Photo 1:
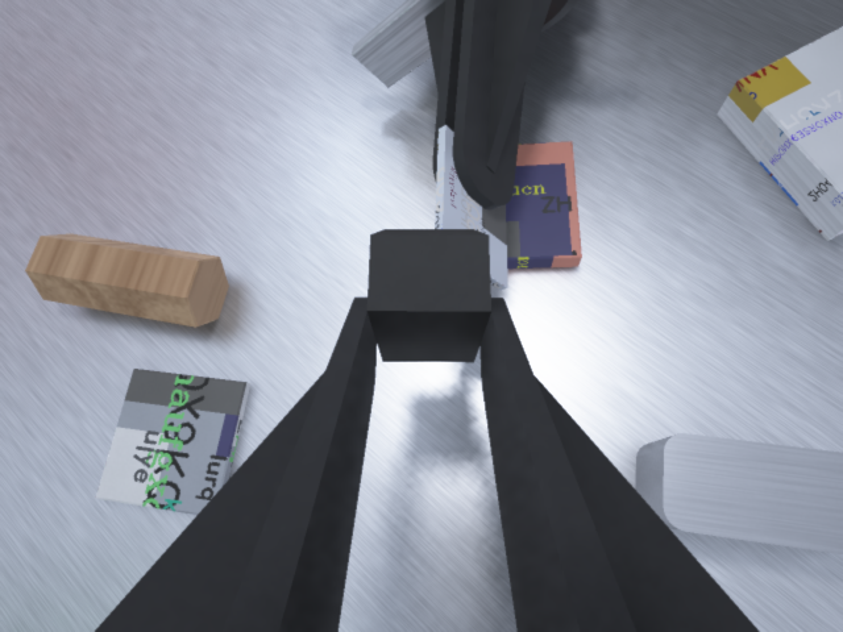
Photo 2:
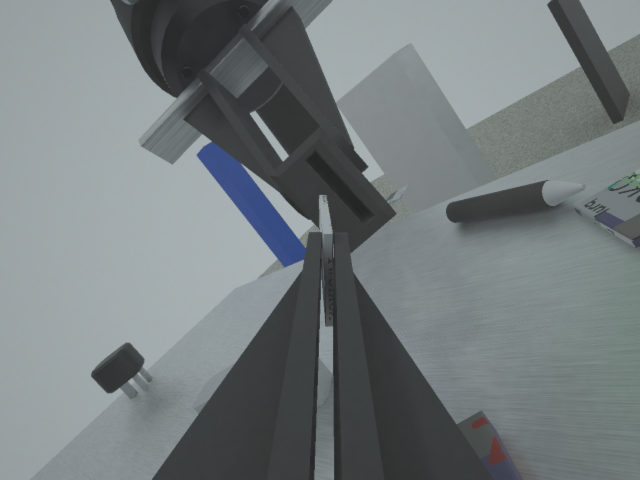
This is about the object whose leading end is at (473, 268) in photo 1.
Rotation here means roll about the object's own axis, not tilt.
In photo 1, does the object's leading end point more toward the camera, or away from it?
Toward

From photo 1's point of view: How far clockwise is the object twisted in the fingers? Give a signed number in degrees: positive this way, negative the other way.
+2.0

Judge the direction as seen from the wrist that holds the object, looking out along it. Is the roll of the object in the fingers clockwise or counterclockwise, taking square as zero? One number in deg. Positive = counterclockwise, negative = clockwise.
+2.0
